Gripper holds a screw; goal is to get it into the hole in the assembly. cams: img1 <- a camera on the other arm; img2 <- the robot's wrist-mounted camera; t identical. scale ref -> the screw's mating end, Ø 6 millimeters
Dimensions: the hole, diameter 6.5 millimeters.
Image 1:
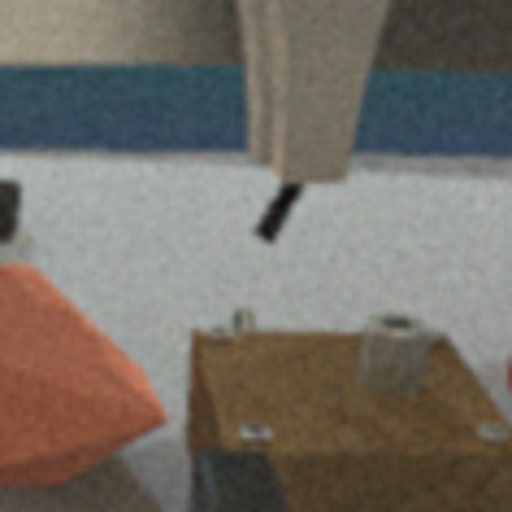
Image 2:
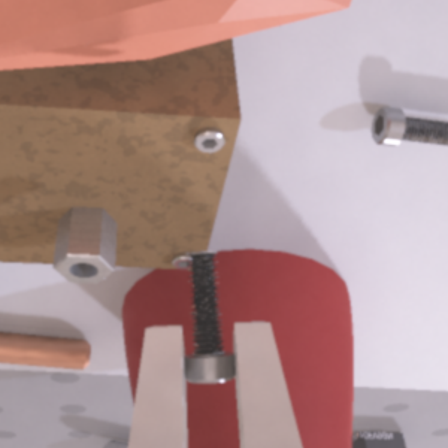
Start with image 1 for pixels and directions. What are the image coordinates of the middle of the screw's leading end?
[261, 238]
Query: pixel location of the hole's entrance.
[397, 323]
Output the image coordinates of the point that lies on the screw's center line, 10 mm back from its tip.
[287, 197]
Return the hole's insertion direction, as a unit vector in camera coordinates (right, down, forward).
[-0.03, 0.94, 0.35]
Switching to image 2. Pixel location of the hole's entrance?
[83, 270]
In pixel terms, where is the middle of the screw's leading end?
[201, 251]
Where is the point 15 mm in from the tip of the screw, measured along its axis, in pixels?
[207, 334]
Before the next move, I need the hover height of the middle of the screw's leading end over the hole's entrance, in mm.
9.4
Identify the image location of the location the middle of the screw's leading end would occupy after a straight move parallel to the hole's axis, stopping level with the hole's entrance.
[199, 210]
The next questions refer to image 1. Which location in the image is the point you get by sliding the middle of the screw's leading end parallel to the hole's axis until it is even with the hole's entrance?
[258, 282]
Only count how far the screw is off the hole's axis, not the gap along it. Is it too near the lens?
No
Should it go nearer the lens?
Yes
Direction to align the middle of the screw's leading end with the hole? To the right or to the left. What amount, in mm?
28.6 mm right
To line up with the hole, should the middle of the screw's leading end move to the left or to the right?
Right
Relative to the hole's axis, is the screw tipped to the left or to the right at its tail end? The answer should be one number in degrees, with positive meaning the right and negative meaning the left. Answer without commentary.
27
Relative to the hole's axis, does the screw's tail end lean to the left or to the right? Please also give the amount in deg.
27 degrees right
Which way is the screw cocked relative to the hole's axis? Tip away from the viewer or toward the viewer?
Toward
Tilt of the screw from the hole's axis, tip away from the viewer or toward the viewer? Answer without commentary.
Toward
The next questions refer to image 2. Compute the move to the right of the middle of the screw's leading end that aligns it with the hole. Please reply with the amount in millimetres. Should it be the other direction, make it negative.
-23.6
